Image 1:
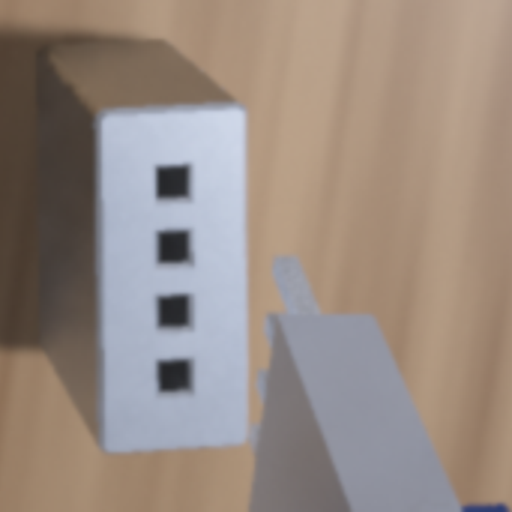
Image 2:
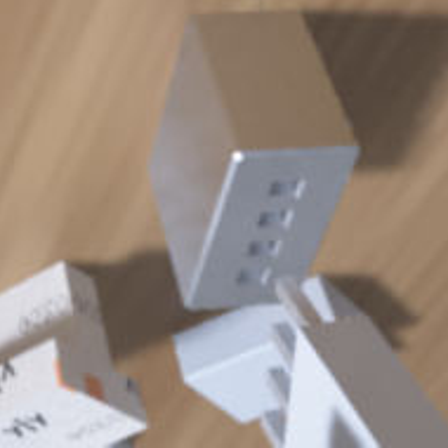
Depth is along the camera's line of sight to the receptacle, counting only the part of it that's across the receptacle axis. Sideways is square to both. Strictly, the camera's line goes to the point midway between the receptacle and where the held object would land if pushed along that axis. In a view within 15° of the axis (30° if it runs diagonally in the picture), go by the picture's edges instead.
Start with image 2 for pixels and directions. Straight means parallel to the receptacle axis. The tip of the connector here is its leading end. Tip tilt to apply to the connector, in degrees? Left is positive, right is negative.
-13°

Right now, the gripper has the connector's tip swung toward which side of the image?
Left

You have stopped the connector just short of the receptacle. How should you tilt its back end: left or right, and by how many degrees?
Left, 13°

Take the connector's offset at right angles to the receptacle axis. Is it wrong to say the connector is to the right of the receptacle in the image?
Yes

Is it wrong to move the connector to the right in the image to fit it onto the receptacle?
No

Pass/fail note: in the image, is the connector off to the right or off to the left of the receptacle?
Off to the left

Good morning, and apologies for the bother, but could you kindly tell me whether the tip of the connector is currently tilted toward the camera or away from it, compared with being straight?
Away

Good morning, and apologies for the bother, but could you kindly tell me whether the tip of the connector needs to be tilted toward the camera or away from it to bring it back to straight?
Toward
